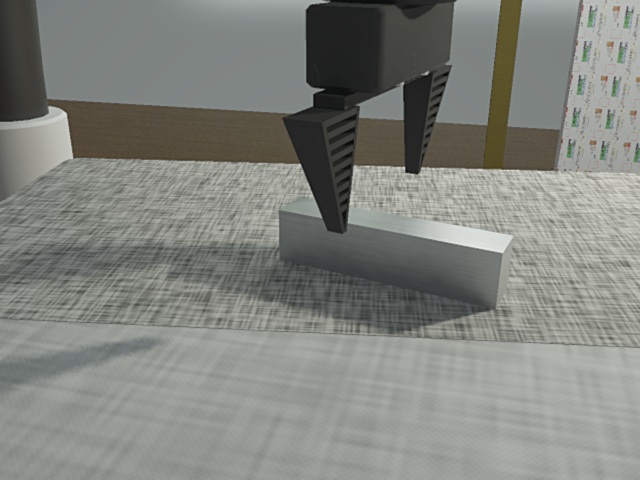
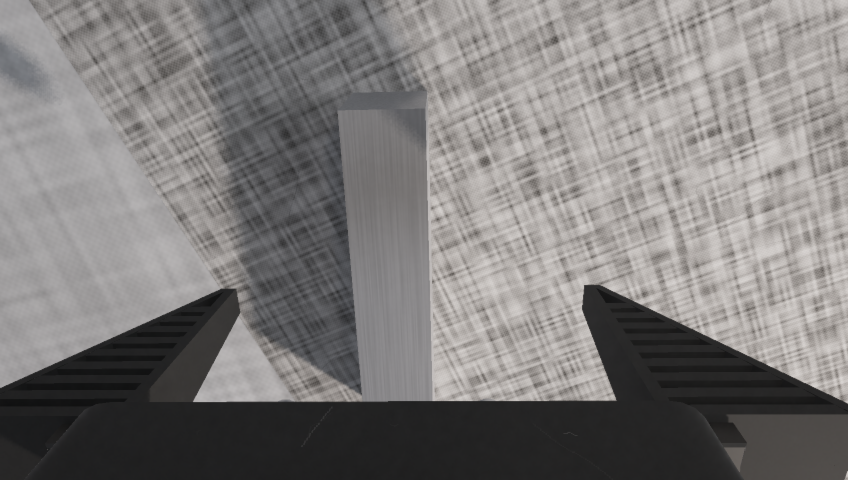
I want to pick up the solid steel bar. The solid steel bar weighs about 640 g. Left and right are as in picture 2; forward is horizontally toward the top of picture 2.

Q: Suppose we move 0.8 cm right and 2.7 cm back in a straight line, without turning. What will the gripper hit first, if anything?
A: Nothing
